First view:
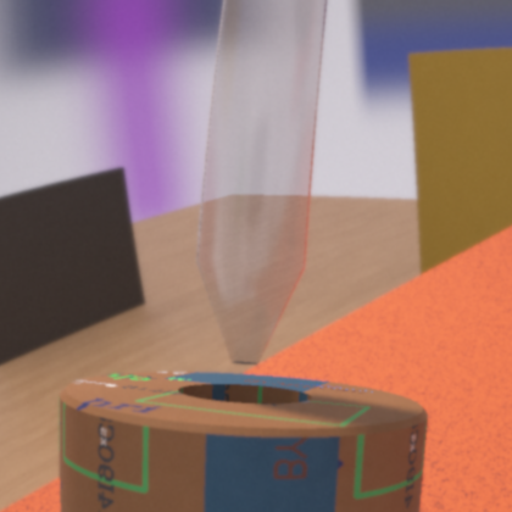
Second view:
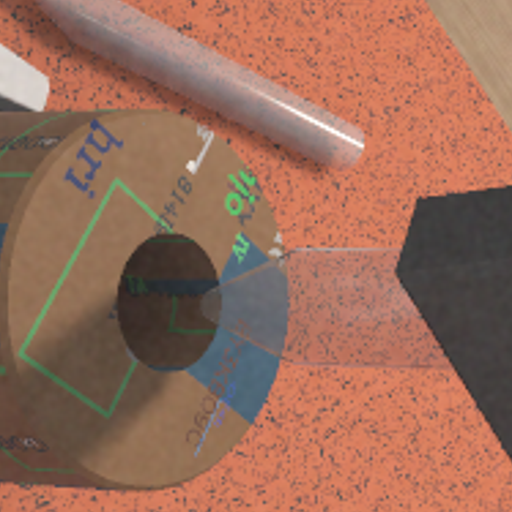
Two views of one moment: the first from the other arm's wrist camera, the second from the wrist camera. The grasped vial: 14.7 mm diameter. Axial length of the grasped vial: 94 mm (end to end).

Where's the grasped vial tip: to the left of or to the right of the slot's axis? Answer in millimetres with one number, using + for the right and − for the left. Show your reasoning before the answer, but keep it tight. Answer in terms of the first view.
Leading end at (244, 363), slot at (245, 393)
Gap along the axis ≈ 3.7 mm
Pushed straight in, it lands at (243, 390)
Its miss has a component of 2.0 px to the left
Scale that way ≈ 7.47 px/mm
Offset = 2.0 / 7.47 = 0.3 mm
=> -0.3
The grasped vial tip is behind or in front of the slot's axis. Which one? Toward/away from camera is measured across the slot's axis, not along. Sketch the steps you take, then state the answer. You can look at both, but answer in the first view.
The first view: leading end at (244, 363), slot at (245, 393)
The second view: leading end at (211, 305), slot at (171, 302)
Let g be the gap along the axis, d the offset away from the first view's camera, and s the offset to the right in the first view
s ≈ -0.3 mm
In the first view it looks 4.0 mm out along the axis: 0.99 g + 0.14 d = 4.0
In the second view it looks 4.5 mm out along the axis: 0.75 g + 0.65 d - 0.13 s = 4.5
Solving: g = 3.7 mm, d = 2.6 mm
=> Behind
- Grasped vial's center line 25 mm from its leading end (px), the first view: (257, 178)
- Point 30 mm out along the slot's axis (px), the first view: (261, 165)
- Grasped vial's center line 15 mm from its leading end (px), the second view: (314, 306)
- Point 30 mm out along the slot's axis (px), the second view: (382, 306)
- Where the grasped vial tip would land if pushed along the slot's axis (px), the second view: (187, 304)
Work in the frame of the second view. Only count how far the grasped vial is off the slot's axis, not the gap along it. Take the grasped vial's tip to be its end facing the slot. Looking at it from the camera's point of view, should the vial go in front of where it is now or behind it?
front
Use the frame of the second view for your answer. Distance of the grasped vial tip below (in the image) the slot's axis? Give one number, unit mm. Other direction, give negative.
+0.2
